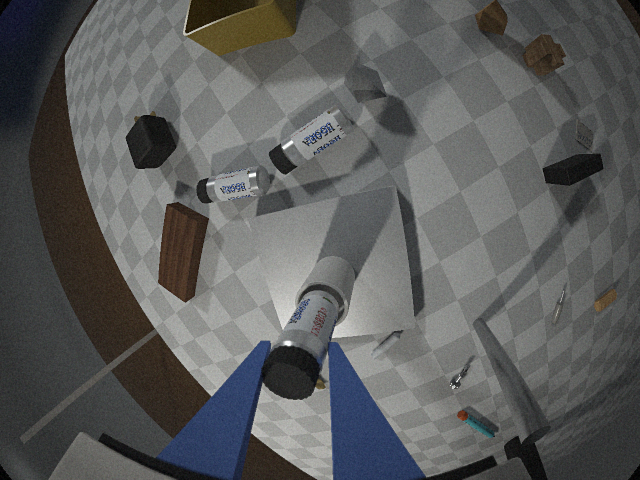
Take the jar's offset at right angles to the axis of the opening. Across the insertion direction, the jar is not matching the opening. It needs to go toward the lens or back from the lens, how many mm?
Back from the lens, 1.6 mm.
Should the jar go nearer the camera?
No
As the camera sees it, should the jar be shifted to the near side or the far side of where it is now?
the far side
